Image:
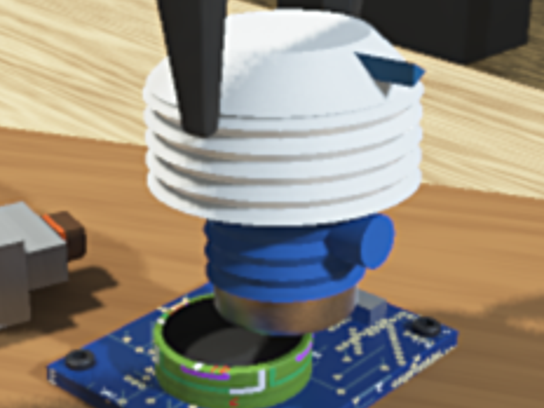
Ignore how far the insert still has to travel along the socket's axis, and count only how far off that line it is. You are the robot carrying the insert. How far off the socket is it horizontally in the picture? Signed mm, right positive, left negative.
+11.7 mm
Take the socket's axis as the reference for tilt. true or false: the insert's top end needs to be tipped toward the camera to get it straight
true
